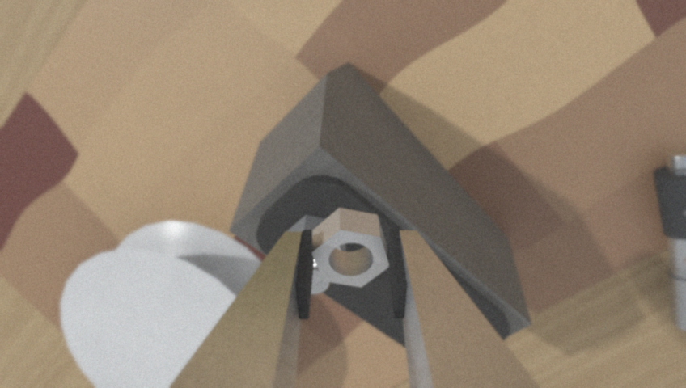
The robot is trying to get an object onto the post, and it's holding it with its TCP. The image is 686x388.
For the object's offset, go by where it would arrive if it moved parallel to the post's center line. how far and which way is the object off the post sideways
7 mm right

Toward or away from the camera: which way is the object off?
Toward the camera

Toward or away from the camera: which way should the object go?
Away from the camera

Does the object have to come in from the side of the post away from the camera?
No
